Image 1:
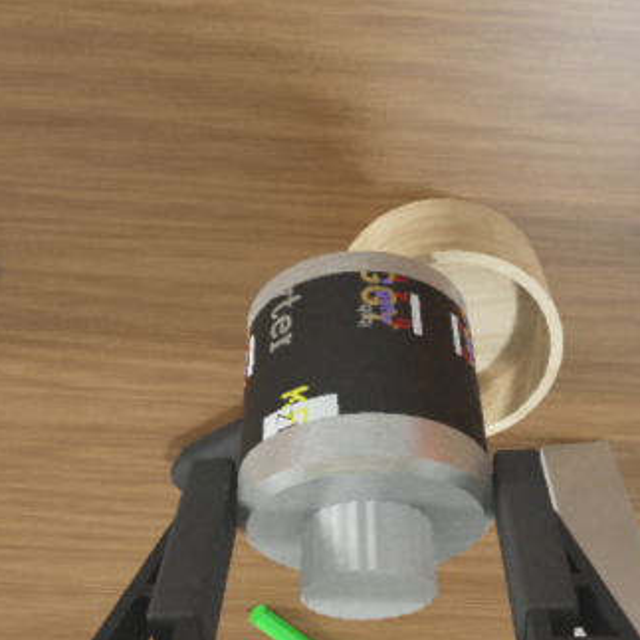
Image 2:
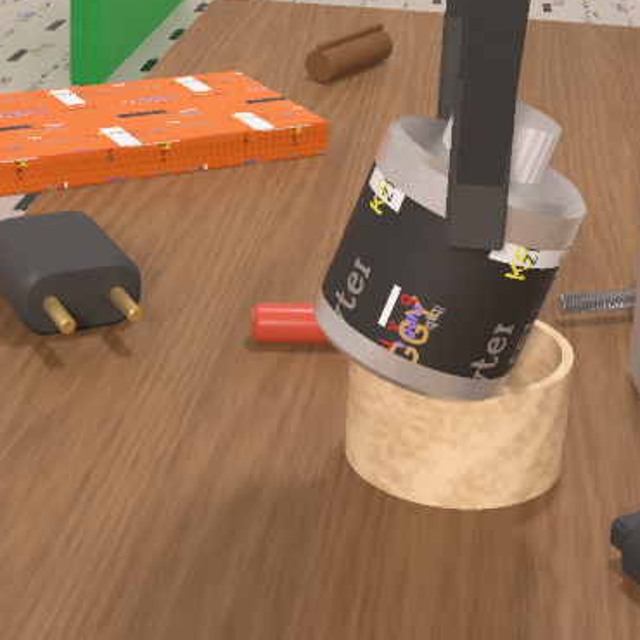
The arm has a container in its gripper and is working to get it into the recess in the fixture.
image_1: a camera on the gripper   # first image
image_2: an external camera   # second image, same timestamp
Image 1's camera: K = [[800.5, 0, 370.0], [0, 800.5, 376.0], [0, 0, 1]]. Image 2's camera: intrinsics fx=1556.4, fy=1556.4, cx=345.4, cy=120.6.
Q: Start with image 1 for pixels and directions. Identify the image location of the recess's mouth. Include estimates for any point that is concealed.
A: (446, 355)
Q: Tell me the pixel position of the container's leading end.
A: (358, 321)
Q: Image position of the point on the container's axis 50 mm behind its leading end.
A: (367, 538)
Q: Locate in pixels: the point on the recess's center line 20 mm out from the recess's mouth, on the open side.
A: (453, 408)
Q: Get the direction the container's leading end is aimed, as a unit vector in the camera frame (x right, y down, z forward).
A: [-0.04, -0.81, 0.59]
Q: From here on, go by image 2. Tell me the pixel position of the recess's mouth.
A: (461, 345)
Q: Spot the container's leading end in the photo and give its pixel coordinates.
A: (405, 350)
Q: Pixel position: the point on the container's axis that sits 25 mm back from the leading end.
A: (448, 253)
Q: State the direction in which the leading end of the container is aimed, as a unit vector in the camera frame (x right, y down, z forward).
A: [-0.37, 0.89, 0.25]
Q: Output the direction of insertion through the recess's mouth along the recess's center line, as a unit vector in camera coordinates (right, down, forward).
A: [-0.05, 0.96, 0.29]
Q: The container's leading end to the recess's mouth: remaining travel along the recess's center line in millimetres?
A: 7.1 mm
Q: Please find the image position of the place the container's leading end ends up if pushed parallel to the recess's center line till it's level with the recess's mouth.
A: (403, 378)
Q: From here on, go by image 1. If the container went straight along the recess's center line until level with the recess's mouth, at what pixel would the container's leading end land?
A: (359, 305)
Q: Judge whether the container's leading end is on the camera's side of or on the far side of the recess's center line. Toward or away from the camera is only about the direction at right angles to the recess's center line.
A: Camera's side
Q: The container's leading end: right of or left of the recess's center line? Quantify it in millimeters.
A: Left, 19.0 mm
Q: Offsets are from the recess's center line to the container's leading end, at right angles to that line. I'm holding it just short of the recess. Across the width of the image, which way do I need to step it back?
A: To the right.
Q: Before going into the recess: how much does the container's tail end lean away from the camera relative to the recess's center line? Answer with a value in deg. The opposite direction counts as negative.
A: 19
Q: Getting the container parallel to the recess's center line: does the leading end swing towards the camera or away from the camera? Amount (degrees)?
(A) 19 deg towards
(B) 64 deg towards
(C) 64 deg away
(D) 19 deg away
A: D
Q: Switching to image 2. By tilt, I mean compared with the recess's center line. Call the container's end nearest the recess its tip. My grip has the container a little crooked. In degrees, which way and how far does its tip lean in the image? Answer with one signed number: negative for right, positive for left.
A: 19°
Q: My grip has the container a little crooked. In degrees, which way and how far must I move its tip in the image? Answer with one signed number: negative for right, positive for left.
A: -19°
